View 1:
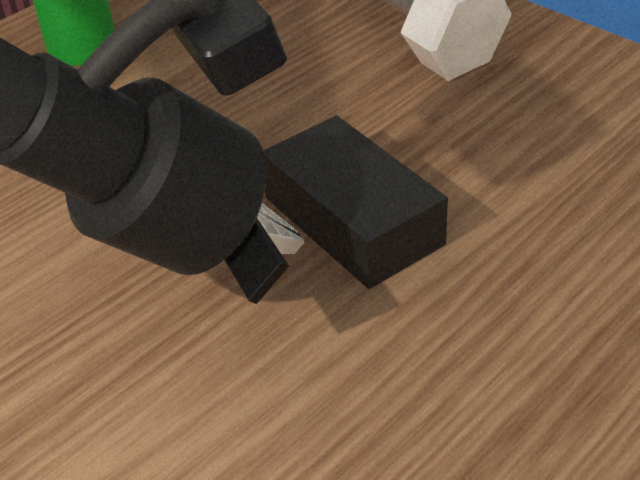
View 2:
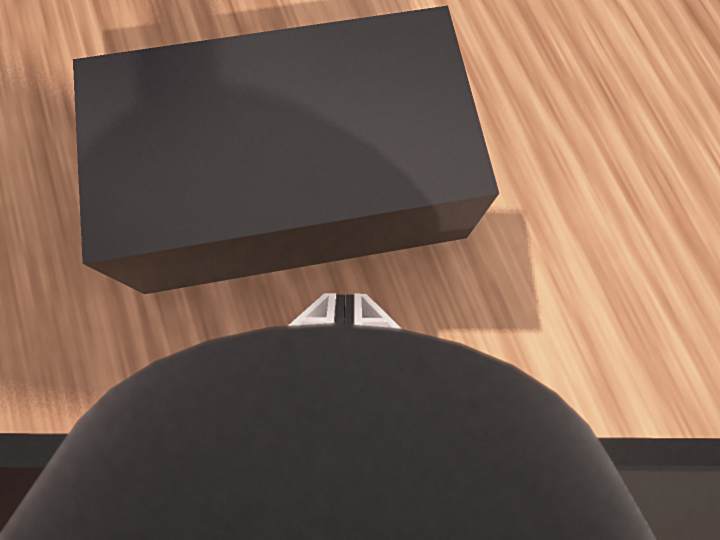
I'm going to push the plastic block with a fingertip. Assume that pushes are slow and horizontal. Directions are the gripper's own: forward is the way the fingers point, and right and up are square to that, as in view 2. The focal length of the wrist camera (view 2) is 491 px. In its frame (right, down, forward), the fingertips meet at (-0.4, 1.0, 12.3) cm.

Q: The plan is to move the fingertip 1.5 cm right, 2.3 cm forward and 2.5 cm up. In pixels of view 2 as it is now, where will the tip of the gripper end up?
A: (401, 183)

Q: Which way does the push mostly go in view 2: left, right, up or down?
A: up

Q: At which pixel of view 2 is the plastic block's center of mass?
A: (288, 157)

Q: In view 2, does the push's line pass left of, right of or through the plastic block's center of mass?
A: Right of it

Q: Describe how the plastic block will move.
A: It slides, and turns counterclockwise by about 20° (seen from above).
